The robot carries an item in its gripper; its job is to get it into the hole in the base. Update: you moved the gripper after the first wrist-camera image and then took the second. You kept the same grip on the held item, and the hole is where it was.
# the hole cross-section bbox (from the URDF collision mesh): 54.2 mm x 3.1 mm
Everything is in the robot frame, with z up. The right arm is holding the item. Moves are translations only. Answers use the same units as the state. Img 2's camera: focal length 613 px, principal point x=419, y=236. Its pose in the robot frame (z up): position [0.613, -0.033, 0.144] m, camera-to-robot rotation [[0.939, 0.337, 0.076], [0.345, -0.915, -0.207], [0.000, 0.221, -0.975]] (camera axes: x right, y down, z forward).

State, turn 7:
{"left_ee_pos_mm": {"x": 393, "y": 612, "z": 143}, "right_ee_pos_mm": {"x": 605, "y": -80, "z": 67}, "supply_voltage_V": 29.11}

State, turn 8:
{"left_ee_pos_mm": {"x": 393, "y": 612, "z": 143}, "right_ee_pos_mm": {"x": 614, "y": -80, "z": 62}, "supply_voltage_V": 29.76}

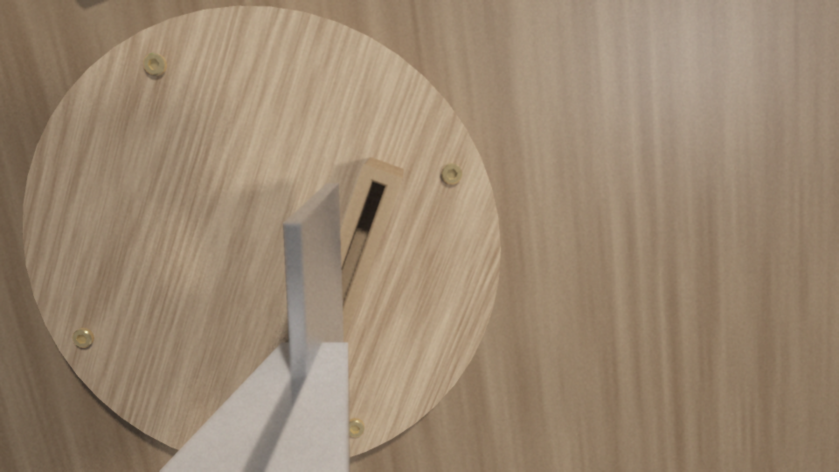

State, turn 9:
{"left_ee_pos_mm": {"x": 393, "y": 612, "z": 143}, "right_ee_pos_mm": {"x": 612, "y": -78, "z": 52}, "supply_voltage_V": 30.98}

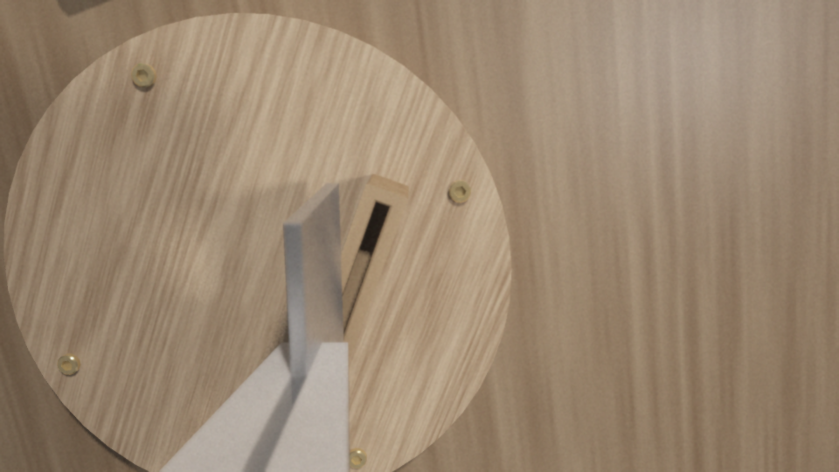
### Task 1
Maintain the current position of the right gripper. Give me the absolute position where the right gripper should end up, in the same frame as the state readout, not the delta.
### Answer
{"x": 612, "y": -78, "z": 52}
